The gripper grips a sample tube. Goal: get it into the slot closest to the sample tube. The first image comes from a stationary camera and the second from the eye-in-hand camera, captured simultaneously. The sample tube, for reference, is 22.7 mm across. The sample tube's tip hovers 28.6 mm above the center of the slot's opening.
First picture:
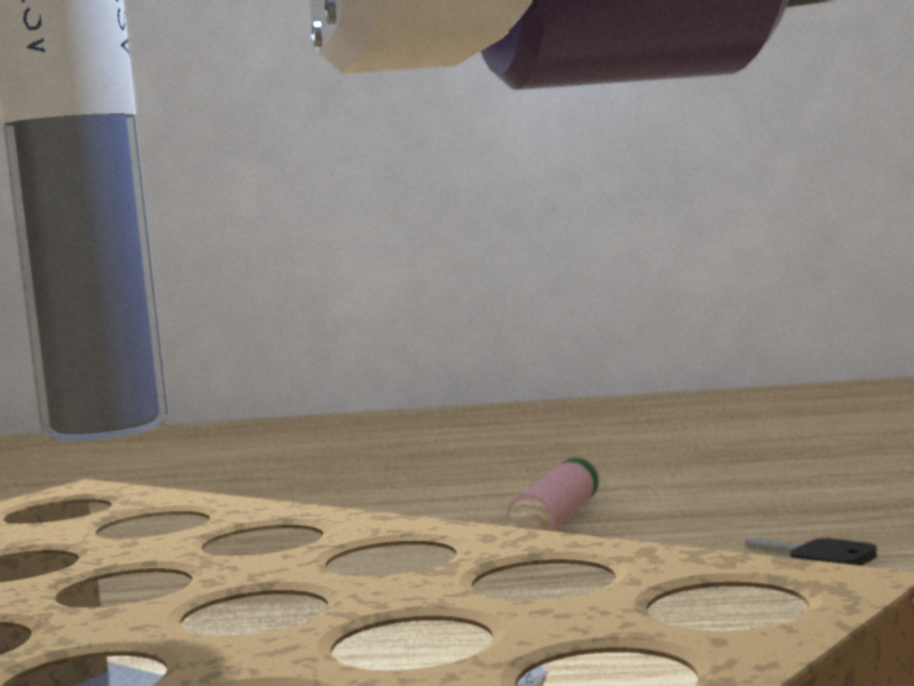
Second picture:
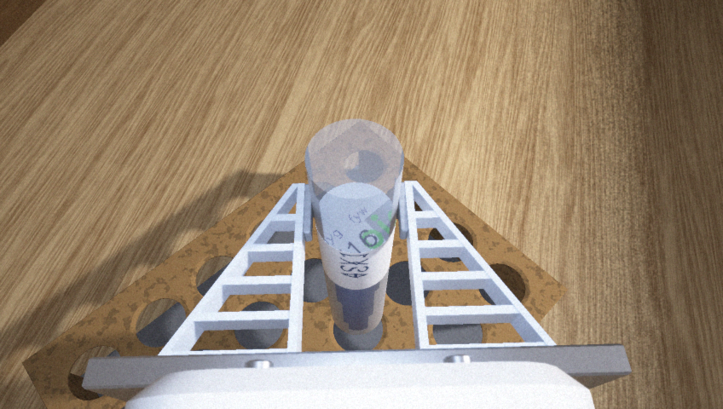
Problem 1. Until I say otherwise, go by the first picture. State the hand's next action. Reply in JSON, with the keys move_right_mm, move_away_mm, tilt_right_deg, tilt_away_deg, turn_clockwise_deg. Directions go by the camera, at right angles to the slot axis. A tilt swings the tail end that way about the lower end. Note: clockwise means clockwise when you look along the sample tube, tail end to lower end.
{"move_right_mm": 0.0, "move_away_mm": 0.3, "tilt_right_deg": 0, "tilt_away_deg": 0, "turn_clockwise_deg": 0}
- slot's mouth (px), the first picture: (124, 583)
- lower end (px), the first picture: (106, 429)
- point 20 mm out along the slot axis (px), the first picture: (111, 476)
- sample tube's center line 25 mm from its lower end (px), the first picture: (90, 291)
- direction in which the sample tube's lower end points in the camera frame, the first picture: [0.09, 0.99, 0.11]
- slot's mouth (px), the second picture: (358, 327)
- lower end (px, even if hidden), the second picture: (357, 309)
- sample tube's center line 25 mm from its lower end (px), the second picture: (356, 289)
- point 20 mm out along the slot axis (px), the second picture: (357, 315)
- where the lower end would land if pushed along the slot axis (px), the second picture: (357, 327)
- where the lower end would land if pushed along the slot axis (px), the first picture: (123, 583)

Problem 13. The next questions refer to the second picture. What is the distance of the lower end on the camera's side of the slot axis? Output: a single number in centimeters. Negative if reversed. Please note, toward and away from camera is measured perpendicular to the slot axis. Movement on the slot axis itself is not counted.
0.00

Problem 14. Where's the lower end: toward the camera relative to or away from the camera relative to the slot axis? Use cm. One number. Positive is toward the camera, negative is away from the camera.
0.00

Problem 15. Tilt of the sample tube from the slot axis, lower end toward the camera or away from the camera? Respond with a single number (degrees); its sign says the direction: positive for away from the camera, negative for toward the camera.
0
